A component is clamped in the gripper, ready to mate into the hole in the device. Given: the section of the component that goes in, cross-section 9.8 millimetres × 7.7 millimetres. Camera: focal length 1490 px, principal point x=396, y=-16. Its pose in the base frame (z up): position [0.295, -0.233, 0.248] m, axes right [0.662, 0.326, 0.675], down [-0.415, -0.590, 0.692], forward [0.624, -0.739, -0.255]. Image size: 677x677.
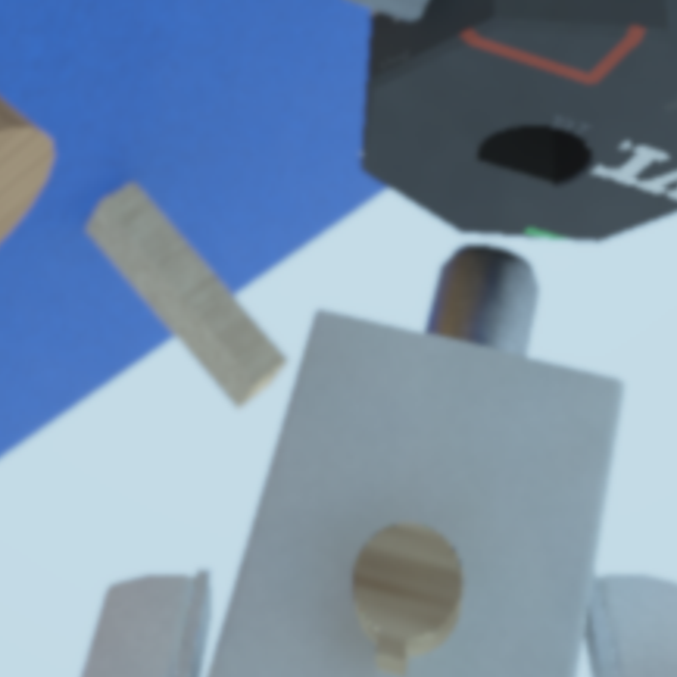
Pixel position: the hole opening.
x=533, y=157
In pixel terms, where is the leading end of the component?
x=493, y=262
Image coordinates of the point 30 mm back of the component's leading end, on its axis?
x=420, y=581
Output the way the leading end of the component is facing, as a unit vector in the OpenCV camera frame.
[0.24, -0.80, 0.55]
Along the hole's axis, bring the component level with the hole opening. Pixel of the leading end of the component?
x=493, y=175
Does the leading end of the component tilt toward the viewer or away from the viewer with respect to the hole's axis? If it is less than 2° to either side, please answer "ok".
toward
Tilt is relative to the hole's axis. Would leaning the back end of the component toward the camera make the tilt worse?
No
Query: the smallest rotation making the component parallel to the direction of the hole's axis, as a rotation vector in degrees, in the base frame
[-5, 9, -6]
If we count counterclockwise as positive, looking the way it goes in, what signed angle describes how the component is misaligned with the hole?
25.8°
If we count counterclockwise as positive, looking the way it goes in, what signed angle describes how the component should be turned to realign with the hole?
-25.8°
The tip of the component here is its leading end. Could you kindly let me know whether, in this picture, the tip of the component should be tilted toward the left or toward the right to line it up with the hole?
The tip should be tilted toward the left.
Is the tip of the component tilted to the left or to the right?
The tip is tilted to the right.
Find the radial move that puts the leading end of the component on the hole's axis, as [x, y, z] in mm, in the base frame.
[1.6, 4.6, 1.8]
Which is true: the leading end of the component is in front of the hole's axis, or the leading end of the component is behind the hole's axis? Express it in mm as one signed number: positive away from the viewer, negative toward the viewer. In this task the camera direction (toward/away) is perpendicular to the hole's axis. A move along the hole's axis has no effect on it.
3
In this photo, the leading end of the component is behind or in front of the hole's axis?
behind
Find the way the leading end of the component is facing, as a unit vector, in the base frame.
[0.84, 0.14, -0.53]
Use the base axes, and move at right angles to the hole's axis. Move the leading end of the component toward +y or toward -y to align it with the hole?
+y
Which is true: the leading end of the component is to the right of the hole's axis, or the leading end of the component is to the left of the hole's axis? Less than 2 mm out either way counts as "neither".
left
